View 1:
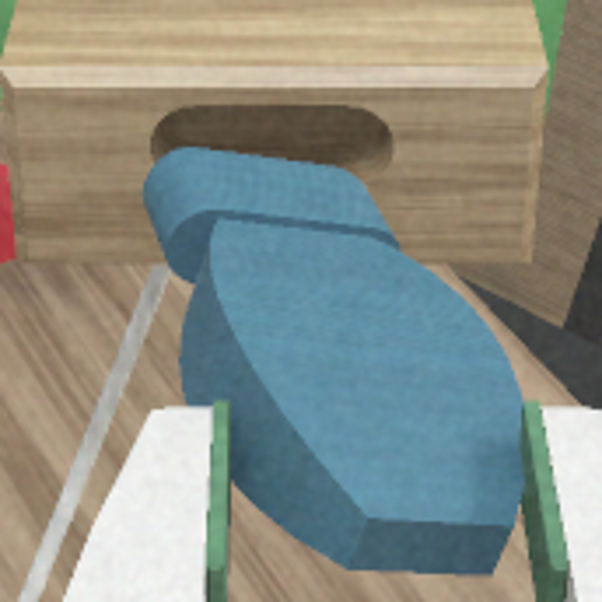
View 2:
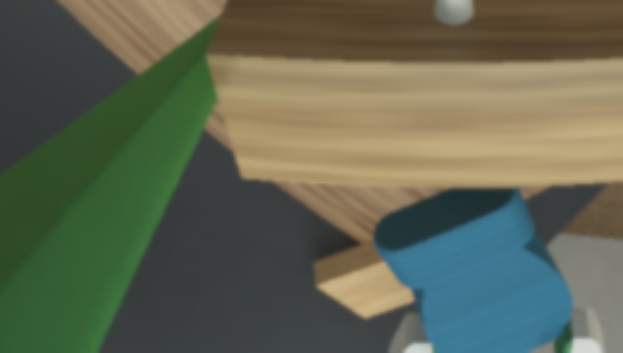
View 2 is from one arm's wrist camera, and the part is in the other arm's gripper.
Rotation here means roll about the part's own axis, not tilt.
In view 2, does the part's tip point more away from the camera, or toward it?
toward

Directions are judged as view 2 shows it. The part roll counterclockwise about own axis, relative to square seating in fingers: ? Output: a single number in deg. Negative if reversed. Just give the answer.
18

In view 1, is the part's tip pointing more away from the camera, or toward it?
away

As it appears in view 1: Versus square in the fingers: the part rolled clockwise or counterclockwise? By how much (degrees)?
18° clockwise

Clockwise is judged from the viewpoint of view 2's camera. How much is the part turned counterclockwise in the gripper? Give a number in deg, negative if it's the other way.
18

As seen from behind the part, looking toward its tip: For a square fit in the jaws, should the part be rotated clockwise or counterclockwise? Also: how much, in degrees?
18° counterclockwise
